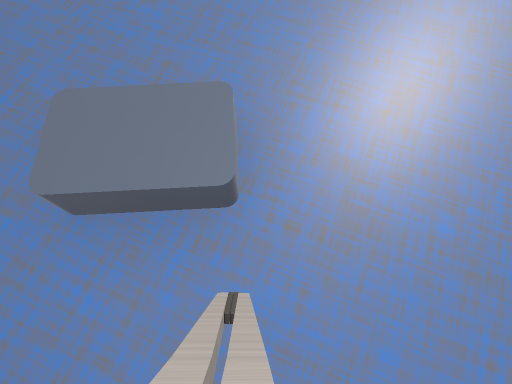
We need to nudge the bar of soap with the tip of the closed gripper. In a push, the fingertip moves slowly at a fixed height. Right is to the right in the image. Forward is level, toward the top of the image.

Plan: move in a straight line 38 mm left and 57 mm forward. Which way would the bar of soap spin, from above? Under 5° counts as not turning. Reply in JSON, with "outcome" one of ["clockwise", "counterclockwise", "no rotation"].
{"outcome": "no rotation"}

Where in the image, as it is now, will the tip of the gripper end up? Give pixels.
(152, 162)

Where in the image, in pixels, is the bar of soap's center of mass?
(147, 148)

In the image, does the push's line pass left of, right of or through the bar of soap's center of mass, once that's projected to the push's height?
Through it
